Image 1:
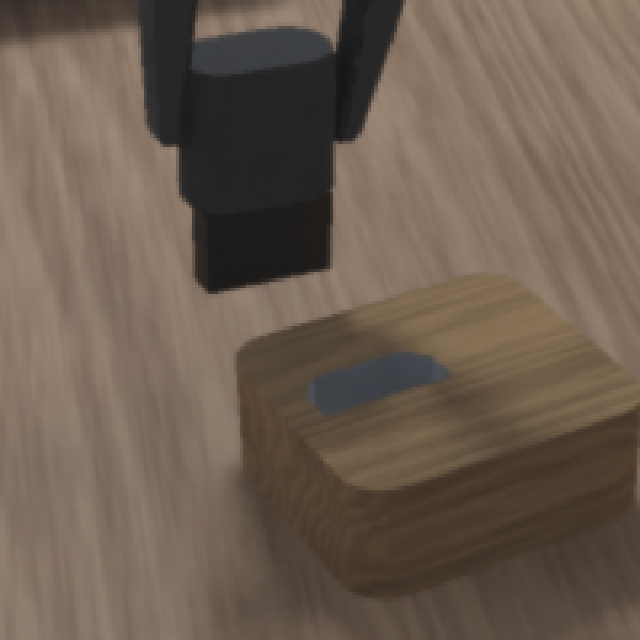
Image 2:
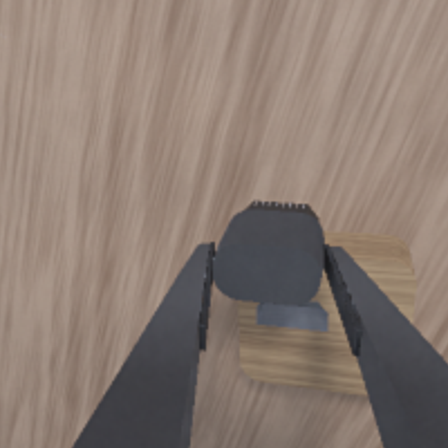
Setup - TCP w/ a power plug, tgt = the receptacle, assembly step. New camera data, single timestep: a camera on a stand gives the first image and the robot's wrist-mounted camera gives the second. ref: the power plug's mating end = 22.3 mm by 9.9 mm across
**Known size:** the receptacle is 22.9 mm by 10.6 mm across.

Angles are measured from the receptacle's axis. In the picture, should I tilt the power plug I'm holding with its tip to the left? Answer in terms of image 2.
No
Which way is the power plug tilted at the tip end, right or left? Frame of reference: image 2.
Left
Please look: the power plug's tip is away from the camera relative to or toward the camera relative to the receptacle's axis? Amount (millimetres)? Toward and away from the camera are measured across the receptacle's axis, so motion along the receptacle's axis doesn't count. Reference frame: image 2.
toward, 32 mm
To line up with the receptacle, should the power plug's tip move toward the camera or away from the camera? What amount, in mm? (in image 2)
away, 32 mm
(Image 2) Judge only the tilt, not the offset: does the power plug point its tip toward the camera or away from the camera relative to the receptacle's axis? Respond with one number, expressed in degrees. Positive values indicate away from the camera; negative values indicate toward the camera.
+1
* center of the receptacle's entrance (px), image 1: (373, 379)
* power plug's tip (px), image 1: (258, 269)
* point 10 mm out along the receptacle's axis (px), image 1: (372, 324)
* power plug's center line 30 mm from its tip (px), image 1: (255, 95)
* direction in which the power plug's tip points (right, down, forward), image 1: [-0.03, 0.75, 0.66]
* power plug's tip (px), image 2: (279, 218)
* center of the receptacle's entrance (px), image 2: (291, 313)
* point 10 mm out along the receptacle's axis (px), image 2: (287, 330)
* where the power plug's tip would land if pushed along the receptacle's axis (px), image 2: (281, 213)
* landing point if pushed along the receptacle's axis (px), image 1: (259, 290)
